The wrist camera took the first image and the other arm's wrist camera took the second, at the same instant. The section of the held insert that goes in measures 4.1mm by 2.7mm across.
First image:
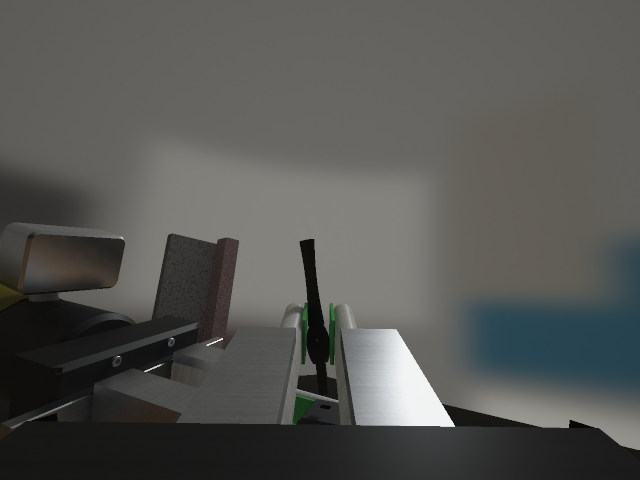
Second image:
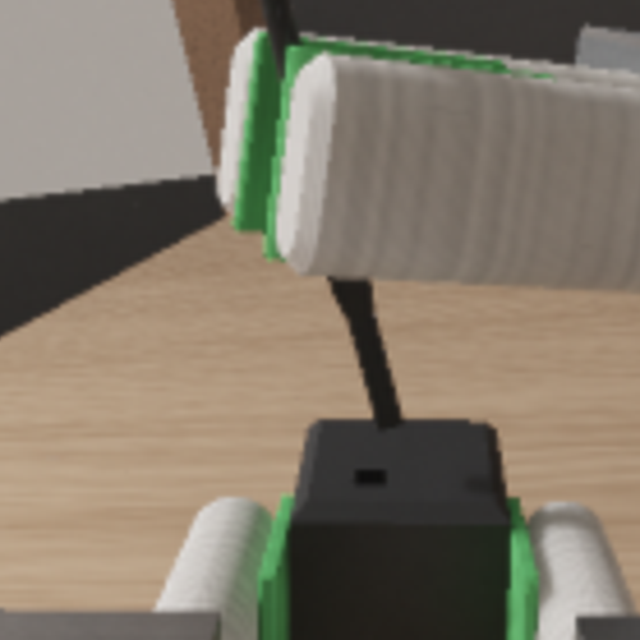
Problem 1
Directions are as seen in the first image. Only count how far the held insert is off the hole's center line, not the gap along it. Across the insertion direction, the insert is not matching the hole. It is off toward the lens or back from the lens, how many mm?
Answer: Toward the lens, 1.6 mm.
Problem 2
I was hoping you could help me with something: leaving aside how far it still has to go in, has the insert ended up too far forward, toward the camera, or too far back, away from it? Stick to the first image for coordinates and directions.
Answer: forward
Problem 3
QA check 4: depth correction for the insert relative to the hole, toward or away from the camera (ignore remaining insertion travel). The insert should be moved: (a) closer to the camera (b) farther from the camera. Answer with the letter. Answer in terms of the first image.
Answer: b
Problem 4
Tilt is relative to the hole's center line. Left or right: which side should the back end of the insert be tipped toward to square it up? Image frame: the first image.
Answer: Right
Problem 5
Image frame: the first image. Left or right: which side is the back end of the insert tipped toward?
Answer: Left
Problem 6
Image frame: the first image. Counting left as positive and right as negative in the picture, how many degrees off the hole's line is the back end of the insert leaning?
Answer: 9°
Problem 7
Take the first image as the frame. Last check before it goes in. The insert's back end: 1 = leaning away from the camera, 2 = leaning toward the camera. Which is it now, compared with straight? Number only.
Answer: 1
